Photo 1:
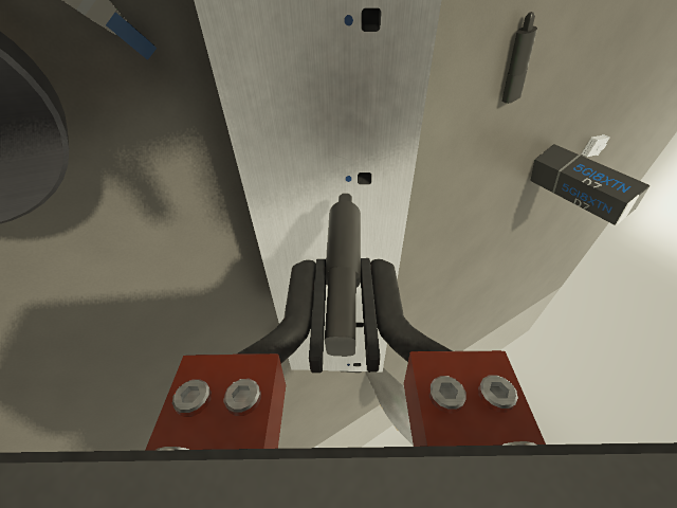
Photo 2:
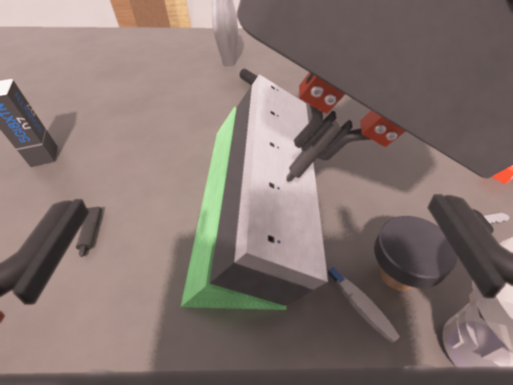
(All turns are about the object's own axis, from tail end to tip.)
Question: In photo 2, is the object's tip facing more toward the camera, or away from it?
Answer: away

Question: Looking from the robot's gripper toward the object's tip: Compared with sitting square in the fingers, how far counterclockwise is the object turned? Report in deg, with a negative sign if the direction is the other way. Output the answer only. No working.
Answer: 1
